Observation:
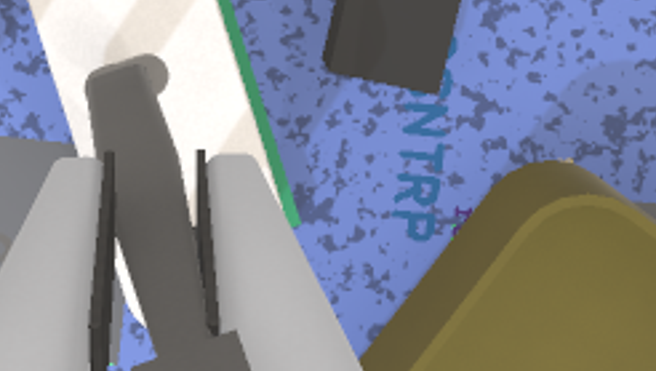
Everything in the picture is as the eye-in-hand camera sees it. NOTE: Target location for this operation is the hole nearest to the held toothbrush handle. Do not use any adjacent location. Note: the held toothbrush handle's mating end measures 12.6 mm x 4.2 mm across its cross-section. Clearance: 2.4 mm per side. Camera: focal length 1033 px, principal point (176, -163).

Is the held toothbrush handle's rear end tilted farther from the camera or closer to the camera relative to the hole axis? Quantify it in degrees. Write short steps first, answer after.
If it were straight, the held toothbrush handle would be seen about 16° from end-on
It's seen about 16° from end-on
Its rear end leans 16 - 16 = 0°
So: 0°
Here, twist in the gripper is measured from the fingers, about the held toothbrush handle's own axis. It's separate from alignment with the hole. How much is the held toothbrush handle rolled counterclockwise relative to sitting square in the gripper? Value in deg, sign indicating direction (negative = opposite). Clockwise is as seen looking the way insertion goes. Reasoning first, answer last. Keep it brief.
Across its leading end, its midline runs from (97, 81) to (133, 69)
Square in the fingers, that would run from (96, 76) to (134, 74)
So it's rolled about 15° counterclockwise
So: 15
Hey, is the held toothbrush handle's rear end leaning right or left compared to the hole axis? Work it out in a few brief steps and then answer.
Leading end at (115, 75)
50 mm back along its center line: (138, 166)
If it were straight, that would be at (102, 168)
The difference has a component of 35.9 px right
At about 6.6 px/mm, that's 35.9 / 6.6 = 5.4 mm
Its rear end leans asin(5.4 / 50) = 6° that way, so its leading end points left
So: right
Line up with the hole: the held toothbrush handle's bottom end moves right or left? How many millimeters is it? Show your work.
Leading end at (115, 75), hole at (126, 82)
Gap along the axis ≈ 0.6 mm
Pushed straight in, it lands at (115, 75)
Its miss has a component of 11.9 px left
Scale that way ≈ 4.99 px/mm
Offset = 11.9 / 4.99 = 2.4 mm
So: right, 2.4 mm
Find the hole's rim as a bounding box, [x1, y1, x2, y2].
[84, 54, 168, 110]
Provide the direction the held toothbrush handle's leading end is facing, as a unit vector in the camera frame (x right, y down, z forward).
[-0.13, -0.05, 0.99]
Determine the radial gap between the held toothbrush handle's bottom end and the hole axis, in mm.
2.7 mm
